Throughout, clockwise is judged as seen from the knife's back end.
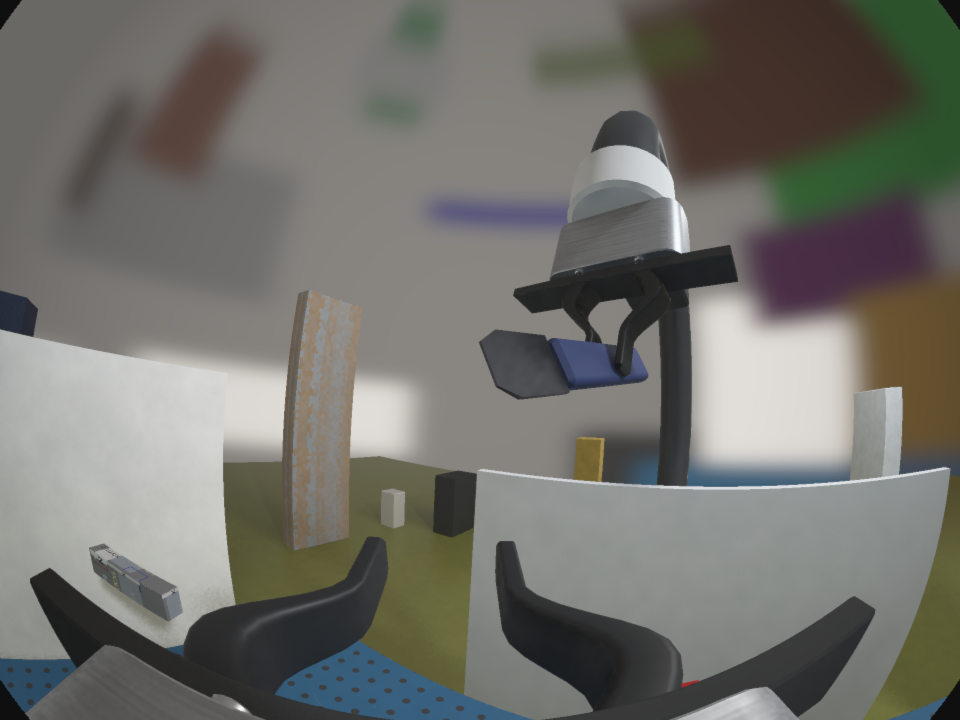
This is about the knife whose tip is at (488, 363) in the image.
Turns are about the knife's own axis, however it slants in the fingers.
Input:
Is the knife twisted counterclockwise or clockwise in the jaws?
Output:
Clockwise
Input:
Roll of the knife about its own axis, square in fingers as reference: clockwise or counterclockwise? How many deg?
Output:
Clockwise, 25 degrees
